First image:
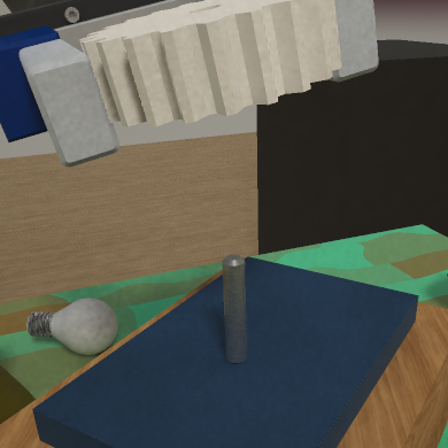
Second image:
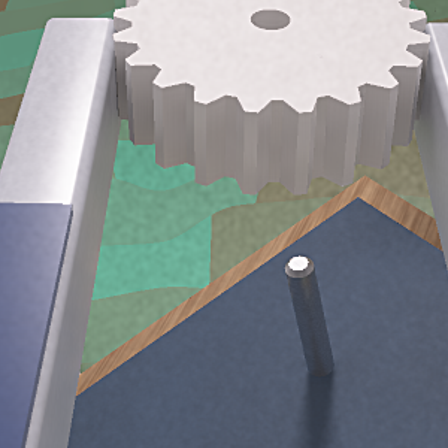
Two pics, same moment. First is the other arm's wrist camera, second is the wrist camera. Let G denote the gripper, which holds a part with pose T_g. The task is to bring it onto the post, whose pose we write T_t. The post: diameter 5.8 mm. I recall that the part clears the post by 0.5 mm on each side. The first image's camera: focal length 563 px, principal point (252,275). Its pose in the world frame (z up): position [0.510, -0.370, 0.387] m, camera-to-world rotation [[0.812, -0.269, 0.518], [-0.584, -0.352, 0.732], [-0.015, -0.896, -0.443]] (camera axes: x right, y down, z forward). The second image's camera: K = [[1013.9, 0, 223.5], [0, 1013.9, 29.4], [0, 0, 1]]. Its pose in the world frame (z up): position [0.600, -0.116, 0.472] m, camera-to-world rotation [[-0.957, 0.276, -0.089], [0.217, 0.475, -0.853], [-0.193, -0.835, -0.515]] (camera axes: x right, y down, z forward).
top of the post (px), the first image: (233,257)
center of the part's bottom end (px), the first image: (222,85)
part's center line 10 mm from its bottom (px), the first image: (211,37)
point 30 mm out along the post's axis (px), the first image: (229,138)
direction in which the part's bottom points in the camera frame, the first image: [0.20, 0.84, 0.50]
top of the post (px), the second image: (298,263)
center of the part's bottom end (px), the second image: (267,96)
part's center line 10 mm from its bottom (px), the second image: (269,48)
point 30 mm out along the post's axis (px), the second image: (273,145)
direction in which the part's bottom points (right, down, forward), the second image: [-0.01, 0.85, 0.52]
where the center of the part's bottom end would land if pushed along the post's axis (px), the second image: (303,265)
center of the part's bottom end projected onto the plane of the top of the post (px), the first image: (228,256)
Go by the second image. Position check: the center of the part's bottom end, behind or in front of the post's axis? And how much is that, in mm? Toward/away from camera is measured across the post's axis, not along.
in front, 0.8 mm
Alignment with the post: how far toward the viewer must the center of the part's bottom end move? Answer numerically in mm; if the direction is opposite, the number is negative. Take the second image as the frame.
-0.8
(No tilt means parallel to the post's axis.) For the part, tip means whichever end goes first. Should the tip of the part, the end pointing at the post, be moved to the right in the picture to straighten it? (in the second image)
Yes
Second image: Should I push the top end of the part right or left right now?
Left
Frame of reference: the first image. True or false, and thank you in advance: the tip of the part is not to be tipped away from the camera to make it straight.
True
